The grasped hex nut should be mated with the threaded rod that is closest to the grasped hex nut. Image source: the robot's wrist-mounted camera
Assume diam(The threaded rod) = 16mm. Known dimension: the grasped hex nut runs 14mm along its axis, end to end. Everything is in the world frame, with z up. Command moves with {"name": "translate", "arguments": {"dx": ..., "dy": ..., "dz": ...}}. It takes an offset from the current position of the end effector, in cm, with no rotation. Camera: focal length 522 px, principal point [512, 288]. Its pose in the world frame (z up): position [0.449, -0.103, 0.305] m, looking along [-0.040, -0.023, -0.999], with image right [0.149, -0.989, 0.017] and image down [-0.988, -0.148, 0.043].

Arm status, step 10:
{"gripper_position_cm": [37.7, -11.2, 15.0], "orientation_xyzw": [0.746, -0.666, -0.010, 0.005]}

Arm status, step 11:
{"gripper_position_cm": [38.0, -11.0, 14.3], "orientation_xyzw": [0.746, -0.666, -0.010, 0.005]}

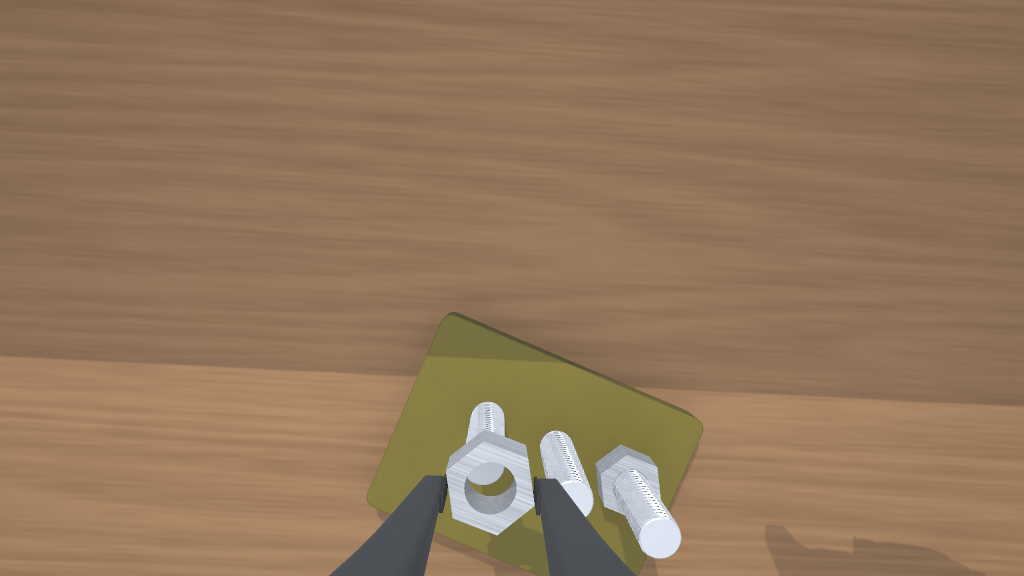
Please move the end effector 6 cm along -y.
{"name": "translate", "arguments": {"dx": 0.0, "dy": -6.0, "dz": 0.0}}

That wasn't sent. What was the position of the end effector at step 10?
[37.7, -11.2, 15.0]
